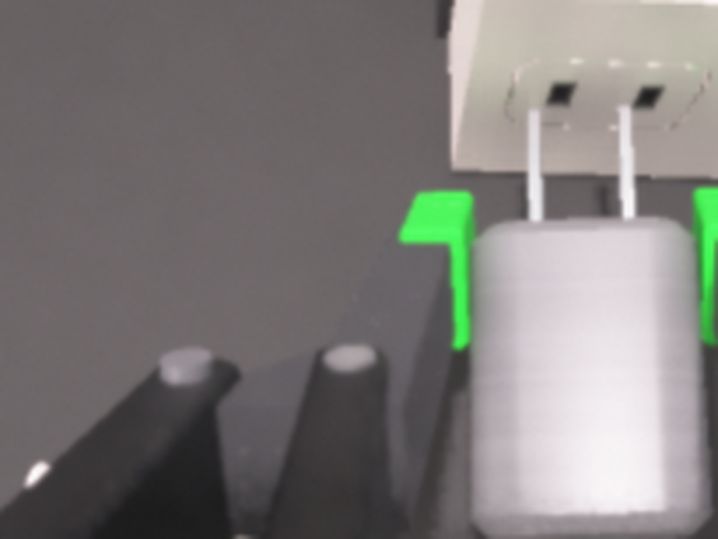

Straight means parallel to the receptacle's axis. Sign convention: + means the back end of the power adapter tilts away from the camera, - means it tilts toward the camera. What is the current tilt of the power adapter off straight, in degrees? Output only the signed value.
+1.8

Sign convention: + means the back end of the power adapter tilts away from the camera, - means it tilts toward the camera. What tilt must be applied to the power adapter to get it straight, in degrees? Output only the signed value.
-1.8

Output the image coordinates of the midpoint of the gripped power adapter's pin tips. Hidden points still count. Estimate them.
(578, 114)

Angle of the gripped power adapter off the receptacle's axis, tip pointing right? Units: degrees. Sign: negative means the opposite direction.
0.4

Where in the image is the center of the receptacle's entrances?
(604, 96)

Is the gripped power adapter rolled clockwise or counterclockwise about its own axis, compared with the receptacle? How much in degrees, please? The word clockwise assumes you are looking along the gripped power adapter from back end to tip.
Counterclockwise, 10.2°

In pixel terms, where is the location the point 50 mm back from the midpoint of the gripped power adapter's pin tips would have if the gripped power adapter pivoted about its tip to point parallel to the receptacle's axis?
(591, 467)

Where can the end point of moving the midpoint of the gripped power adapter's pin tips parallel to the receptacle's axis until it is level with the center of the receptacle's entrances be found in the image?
(578, 95)

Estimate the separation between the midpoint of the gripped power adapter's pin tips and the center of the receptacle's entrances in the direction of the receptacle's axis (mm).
3.0 mm

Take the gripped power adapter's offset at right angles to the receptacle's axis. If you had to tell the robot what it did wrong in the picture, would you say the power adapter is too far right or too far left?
I'd say it's too far left.

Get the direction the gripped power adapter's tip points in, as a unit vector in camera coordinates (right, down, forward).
[-0.03, -0.96, 0.28]
